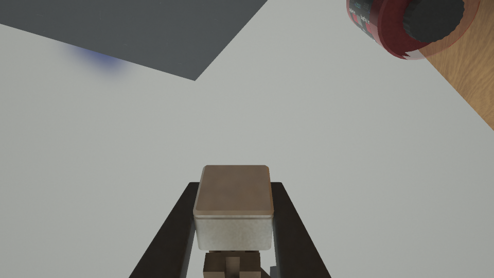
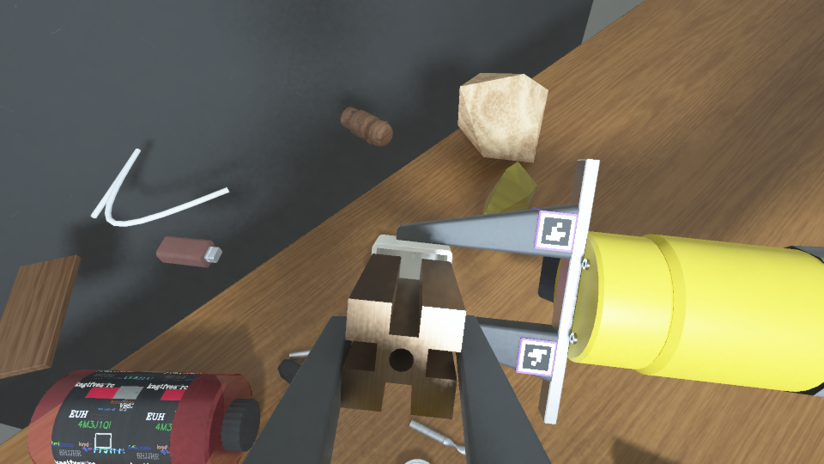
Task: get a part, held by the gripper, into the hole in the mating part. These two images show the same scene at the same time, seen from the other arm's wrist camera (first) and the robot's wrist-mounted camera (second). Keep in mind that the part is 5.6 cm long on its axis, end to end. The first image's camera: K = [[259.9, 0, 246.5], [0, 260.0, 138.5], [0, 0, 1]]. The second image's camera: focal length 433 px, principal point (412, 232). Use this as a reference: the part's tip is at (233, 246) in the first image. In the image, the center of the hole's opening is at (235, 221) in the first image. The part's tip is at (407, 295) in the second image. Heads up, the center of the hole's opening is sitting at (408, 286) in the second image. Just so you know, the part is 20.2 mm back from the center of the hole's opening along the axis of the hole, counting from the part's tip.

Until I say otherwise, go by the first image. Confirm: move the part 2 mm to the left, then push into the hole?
No. That move goes the wrong way. Shift the part 2 mm to the right. Then push it straight in.
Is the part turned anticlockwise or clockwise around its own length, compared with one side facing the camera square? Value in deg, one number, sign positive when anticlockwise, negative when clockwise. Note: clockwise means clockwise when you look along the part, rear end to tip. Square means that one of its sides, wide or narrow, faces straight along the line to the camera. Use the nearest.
5.1
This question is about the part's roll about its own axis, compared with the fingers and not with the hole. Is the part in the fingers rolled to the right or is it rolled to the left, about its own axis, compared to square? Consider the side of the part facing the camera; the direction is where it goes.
right
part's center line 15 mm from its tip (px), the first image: (234, 262)
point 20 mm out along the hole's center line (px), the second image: (407, 299)
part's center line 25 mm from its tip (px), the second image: (405, 317)
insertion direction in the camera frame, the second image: [0.02, -0.15, 0.99]
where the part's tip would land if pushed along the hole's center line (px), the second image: (409, 281)
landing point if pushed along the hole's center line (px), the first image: (232, 221)
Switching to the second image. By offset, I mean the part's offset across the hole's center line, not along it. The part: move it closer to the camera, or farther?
Farther
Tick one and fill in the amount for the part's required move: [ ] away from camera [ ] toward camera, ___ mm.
Away from camera, 2 mm
